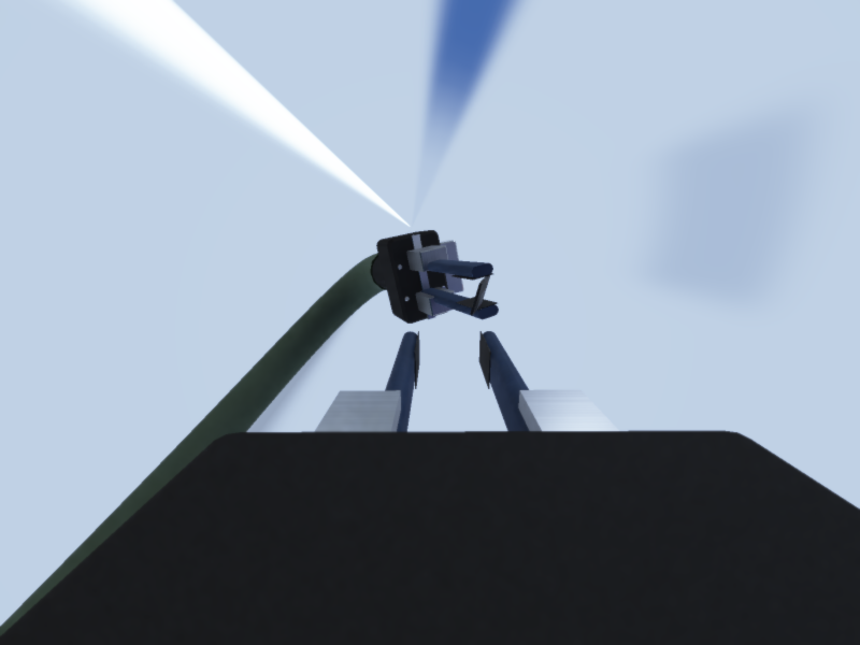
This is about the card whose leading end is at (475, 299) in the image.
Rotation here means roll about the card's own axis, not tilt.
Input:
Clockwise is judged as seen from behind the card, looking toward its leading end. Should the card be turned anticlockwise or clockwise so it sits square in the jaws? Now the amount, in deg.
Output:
clockwise, 25 degrees
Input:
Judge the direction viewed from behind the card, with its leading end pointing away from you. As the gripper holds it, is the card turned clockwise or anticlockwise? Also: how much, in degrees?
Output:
anticlockwise, 25 degrees
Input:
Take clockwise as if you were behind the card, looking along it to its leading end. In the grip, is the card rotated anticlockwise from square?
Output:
yes
